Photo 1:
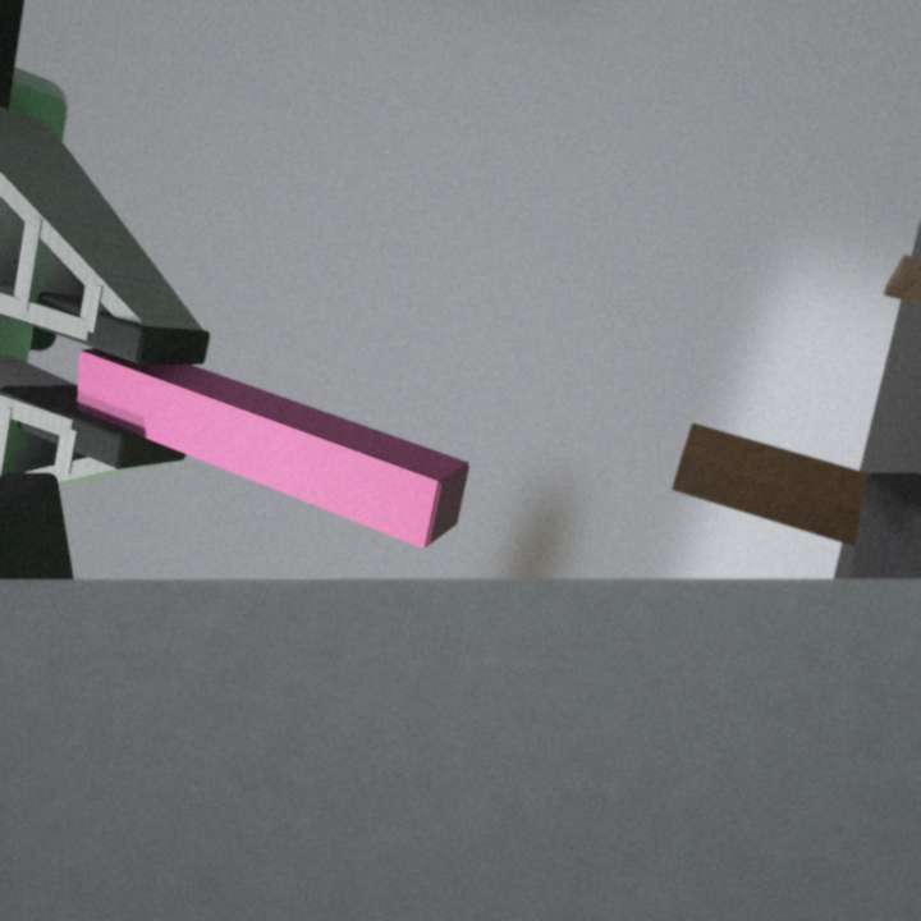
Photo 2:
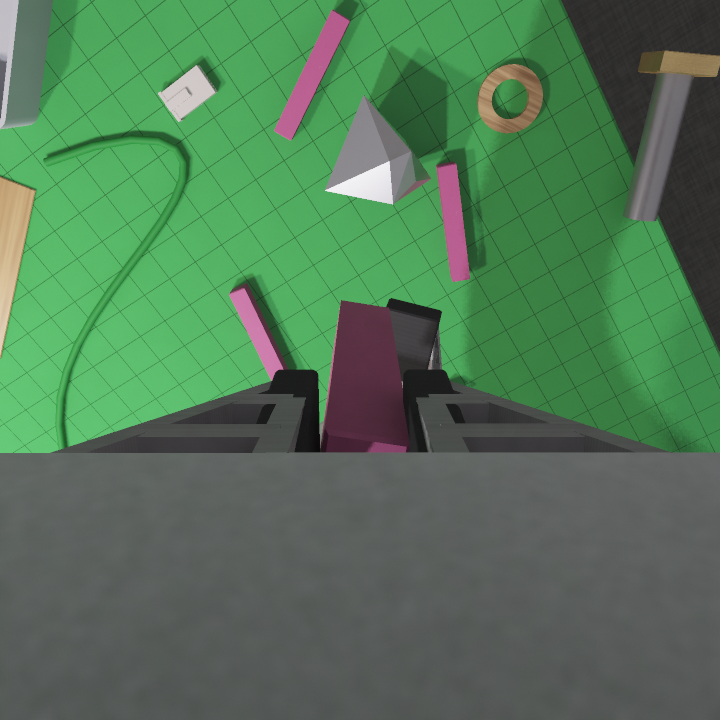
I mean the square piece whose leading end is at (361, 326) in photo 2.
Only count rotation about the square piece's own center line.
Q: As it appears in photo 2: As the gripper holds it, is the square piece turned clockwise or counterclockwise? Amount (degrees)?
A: Clockwise, 9°
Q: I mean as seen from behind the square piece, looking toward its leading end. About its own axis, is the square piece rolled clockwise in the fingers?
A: Yes
